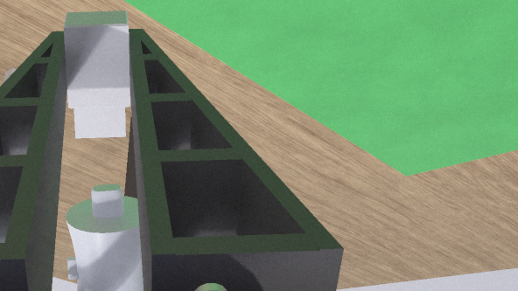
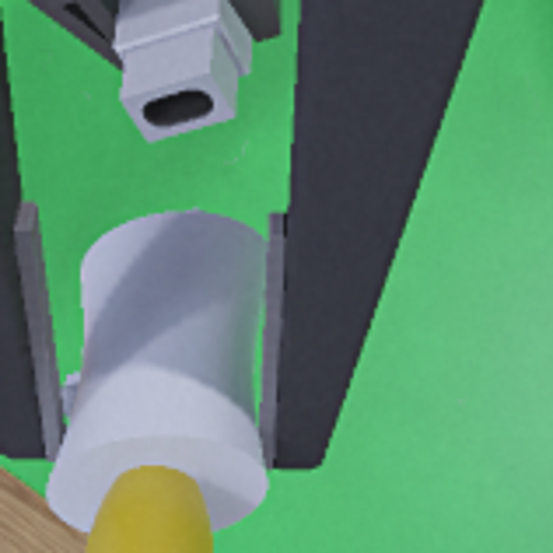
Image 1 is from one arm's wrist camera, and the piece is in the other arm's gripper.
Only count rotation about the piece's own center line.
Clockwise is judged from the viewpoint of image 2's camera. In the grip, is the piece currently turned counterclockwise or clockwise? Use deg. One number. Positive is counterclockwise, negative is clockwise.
22
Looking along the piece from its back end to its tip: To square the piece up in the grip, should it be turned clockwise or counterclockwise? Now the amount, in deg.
22° clockwise
